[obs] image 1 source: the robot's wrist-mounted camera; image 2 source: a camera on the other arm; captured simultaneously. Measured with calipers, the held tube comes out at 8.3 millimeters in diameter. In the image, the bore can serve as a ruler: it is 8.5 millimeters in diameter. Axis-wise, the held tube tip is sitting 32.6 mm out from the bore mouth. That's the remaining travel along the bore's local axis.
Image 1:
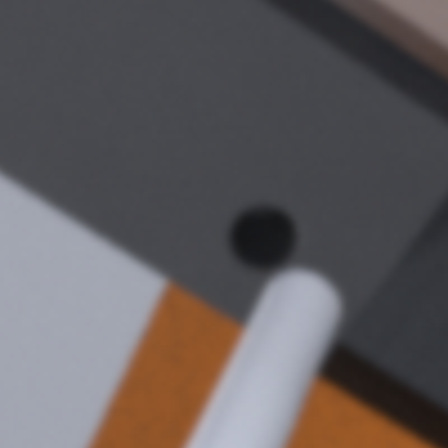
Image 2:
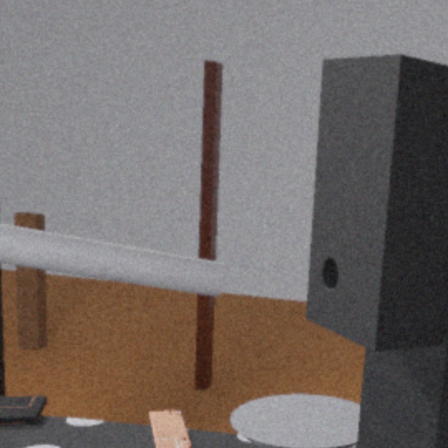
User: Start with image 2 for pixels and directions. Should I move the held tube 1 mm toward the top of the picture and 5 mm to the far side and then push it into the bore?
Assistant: Not yet. Swing the held tube's tail end 11° toward the bottom of the picture and 16° to the near side, pivoting on its tip. Then make that move, and slide it straight in.
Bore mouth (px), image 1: (265, 238)
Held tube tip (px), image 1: (302, 304)
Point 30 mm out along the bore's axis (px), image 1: (274, 330)
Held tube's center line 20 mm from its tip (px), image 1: (253, 410)
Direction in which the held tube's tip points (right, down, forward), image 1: [0.27, -0.44, 0.86]
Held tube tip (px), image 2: (221, 280)
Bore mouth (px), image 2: (329, 274)
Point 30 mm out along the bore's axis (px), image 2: (223, 275)
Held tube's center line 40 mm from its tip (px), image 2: (29, 248)
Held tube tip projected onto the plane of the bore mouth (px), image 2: (338, 277)
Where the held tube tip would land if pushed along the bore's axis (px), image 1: (288, 207)
